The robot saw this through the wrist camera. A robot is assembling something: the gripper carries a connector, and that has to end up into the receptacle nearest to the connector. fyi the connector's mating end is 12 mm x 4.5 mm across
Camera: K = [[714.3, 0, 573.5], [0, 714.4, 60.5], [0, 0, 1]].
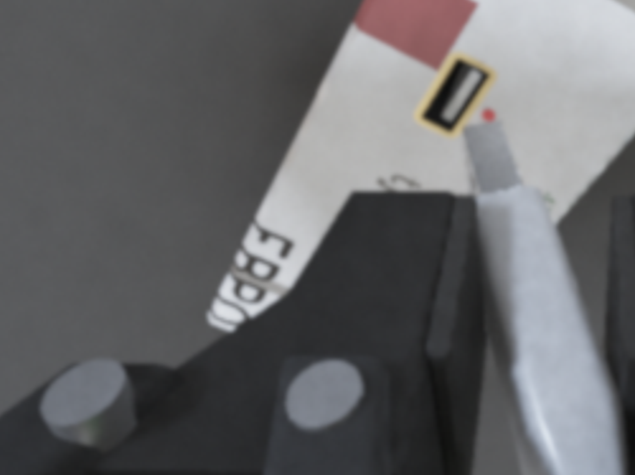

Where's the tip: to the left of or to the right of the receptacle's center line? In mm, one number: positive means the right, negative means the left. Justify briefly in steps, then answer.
Tip at (483,160), receptacle at (454,96)
Gap along the axis ≈ 14.3 mm
Pushed straight in, it lands at (503,89)
Its miss has a component of 44.3 px to the right
Scale that way ≈ 7.4 px/mm
Offset = 44.3 / 7.4 = 6.0 mm
Final answer: 6.0
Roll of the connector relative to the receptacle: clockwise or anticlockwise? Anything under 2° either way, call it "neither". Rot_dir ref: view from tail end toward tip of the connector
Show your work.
Across its tip, its midline runs from (464,163) to (502,156)
Matched to the receptacle, that would run from (466,156) to (500,163)
So it's rolled about 30° anticlockwise
Final answer: anticlockwise
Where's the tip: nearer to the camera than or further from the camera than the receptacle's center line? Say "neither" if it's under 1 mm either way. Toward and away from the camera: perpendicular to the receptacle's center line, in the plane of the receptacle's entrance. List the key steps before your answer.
Tip at (483,160), receptacle at (454,96)
Gap along the axis ≈ 14.3 mm
Pushed straight in, it lands at (503,89)
Its miss has a component of 22.0 px nearer to the camera
Scale that way ≈ 5.78 px/mm
Offset = 22.0 / 5.78 = 3.8 mm
Final answer: nearer
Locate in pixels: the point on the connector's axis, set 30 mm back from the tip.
(554,394)
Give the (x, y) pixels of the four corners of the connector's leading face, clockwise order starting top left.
(461,125), (500,118), (503,191), (467,199)
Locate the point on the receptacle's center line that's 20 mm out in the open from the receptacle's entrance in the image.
(415,201)
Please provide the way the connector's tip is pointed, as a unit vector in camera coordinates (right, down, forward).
[-0.30, -0.57, 0.77]
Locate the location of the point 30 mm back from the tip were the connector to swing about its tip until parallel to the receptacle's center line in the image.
(416,400)
